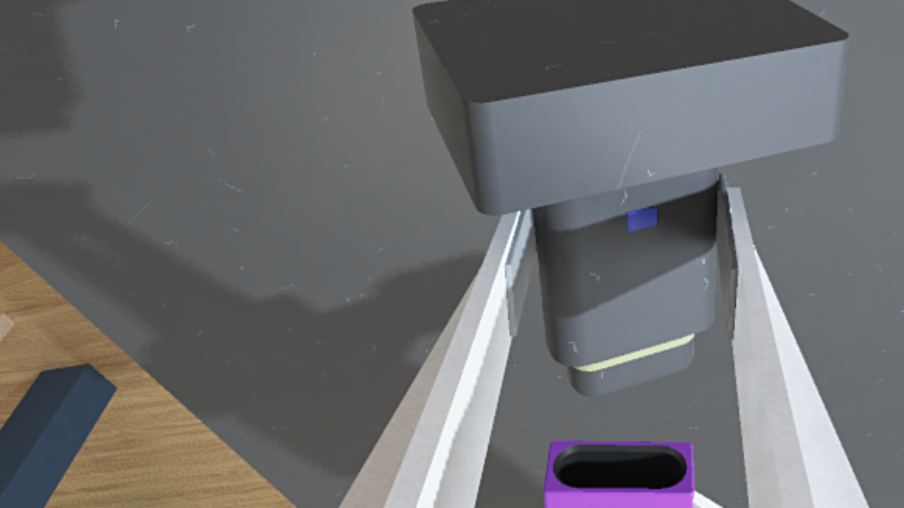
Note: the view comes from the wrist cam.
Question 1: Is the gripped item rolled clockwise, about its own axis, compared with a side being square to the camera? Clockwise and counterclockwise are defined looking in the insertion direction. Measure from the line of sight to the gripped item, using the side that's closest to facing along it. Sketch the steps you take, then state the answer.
Across its tip, its midline runs from [573, 387] to [688, 352]
Square to the camera, that would run from [570, 371] to [694, 366]
So it's rolled about 21° anticlockwise
Final answer: No
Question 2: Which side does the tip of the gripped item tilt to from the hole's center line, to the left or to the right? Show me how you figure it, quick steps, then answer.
Tip at [632, 369]
50 mm back along its center line: [625, 143]
If it were straight, that would be at [633, 145]
The difference has a component of 7.9 px to the left
At about 5.97 px/mm, that's 7.9 / 5.97 = 1.3 mm
Its tail end leans asin(1.3 / 50) = 1° that way, so its tip points to the right
Final answer: Right
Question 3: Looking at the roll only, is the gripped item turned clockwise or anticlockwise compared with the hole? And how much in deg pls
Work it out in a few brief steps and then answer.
Across its tip, its midline runs from [573, 387] to [688, 352]
Matched to the hole, that would run from [571, 369] to [694, 368]
So it's rolled about 24° anticlockwise
Final answer: 24 degrees anticlockwise
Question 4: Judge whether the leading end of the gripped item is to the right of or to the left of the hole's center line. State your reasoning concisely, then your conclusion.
Tip at [632, 369], hole at [620, 466]
Gap along the axis ≈ 26.3 mm
Pushed straight in, it lands at [632, 462]
Its miss has a component of 12.0 px to the right
Scale that way ≈ 4.73 px/mm
Offset = 12.0 / 4.73 = 2.5 mm
Final answer: Right
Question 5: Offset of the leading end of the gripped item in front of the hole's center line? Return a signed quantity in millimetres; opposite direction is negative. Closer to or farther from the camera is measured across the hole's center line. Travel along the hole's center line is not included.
-1.0
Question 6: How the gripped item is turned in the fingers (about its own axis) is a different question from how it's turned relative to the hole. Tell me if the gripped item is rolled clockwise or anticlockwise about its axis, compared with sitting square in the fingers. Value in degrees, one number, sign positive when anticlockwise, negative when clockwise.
24
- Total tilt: 2 degrees
